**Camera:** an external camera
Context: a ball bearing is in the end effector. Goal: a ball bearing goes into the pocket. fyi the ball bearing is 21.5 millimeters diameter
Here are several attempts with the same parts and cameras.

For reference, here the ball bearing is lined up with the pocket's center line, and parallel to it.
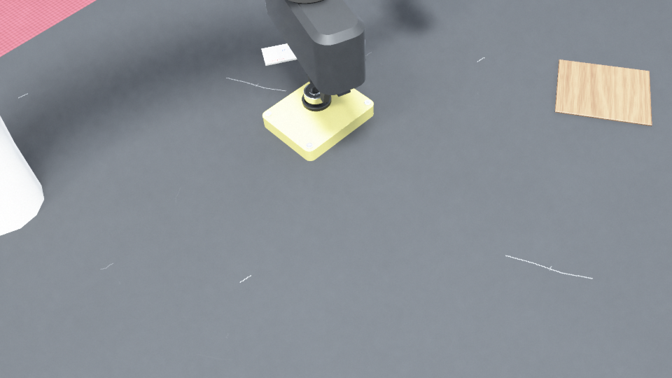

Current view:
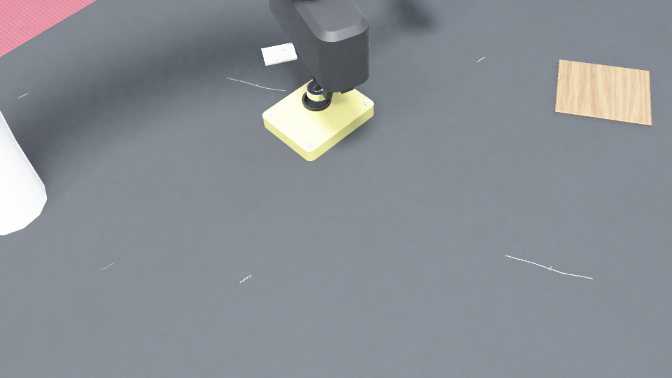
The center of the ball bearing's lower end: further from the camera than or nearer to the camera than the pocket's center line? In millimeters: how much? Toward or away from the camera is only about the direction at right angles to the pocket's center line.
nearer, 0.4 mm
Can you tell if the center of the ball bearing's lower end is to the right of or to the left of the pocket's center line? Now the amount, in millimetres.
right, 2.7 mm
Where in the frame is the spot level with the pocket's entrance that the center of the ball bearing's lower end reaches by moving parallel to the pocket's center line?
[319, 98]

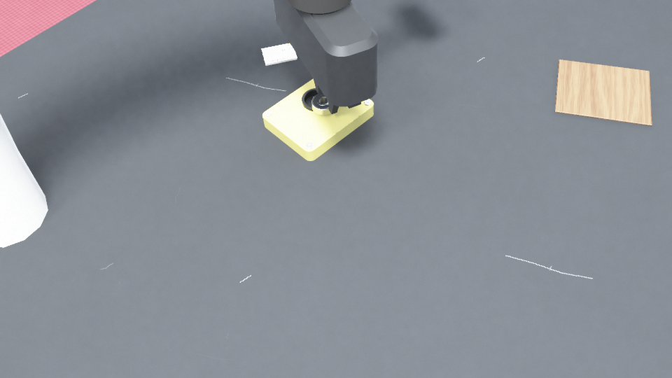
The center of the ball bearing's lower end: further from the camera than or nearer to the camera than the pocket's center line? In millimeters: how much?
nearer, 11.9 mm
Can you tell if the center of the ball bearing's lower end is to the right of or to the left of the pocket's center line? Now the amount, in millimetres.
right, 6.1 mm
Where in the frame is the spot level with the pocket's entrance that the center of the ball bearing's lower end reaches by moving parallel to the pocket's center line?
[324, 106]

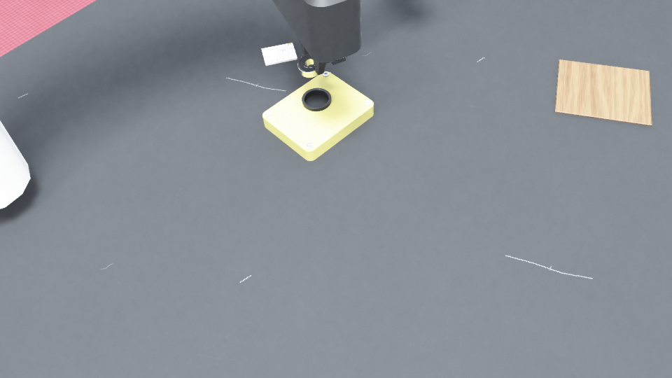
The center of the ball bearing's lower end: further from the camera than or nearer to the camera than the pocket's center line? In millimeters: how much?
further, 4.9 mm
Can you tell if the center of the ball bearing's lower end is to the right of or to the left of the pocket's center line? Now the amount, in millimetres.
left, 1.7 mm
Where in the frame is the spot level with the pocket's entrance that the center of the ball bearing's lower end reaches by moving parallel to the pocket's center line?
[314, 94]

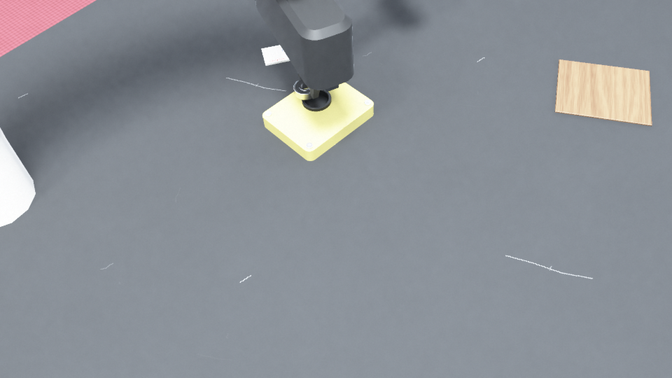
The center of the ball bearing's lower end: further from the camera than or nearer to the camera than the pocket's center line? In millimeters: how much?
further, 7.0 mm
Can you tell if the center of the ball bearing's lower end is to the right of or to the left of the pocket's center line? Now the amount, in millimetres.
left, 8.6 mm
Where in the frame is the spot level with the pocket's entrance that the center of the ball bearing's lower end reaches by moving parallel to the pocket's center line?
[306, 93]

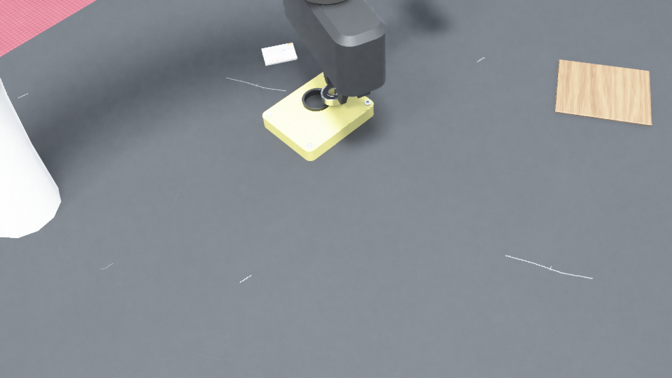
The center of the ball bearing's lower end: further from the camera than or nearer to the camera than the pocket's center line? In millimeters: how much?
nearer, 4.2 mm
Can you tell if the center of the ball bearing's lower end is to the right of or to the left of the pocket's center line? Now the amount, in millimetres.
right, 15.4 mm
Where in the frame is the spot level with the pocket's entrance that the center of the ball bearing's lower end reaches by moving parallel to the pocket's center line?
[333, 99]

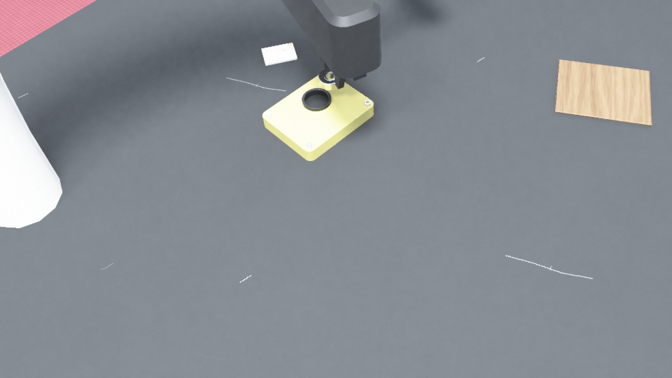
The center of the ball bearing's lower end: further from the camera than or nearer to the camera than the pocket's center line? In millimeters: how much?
further, 5.8 mm
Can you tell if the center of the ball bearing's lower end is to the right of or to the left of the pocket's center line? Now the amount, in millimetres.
right, 13.8 mm
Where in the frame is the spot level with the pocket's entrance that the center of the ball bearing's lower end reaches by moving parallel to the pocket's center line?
[331, 92]

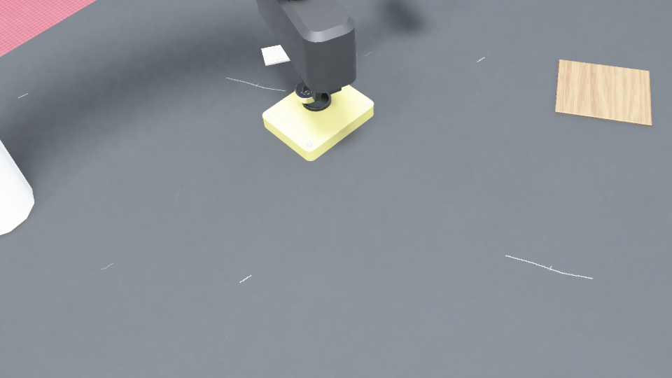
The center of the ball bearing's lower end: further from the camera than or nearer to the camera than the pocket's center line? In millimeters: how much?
nearer, 2.6 mm
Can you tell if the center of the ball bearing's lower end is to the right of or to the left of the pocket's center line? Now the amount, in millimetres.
left, 6.7 mm
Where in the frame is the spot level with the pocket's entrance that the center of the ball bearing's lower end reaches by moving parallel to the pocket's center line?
[309, 100]
